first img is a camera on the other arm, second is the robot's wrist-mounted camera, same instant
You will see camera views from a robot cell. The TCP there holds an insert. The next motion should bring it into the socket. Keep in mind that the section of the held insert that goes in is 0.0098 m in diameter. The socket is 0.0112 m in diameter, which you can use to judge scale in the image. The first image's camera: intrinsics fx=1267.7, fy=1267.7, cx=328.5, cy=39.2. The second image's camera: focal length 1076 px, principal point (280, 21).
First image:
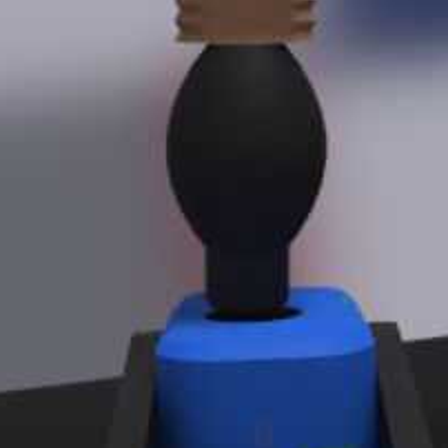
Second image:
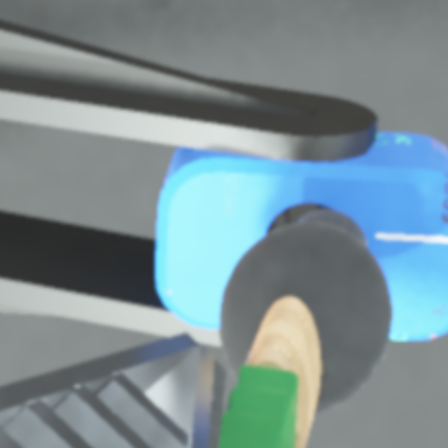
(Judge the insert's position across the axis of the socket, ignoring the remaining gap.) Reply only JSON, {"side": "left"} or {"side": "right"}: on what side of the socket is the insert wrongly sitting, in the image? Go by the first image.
{"side": "left"}
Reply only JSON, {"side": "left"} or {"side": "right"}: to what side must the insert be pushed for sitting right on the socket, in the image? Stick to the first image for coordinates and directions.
{"side": "right"}
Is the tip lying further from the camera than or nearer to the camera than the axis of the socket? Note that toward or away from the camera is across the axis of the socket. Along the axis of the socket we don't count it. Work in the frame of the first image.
Further
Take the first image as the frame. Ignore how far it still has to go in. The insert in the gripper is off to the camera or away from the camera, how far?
Away from the camera, 2 mm.
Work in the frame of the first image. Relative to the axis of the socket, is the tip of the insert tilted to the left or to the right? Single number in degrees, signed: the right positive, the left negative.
-1
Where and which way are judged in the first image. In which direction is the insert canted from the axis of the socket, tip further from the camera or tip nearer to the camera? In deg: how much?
Further, 10°
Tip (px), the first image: (247, 300)
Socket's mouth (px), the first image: (253, 314)
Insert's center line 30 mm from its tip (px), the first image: (245, 44)
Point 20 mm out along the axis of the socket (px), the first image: (248, 138)
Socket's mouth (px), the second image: (308, 244)
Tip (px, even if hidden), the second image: (328, 244)
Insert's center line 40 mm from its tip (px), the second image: (267, 431)
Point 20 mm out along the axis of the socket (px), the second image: (311, 320)
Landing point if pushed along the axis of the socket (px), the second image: (328, 240)
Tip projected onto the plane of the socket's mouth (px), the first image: (248, 310)
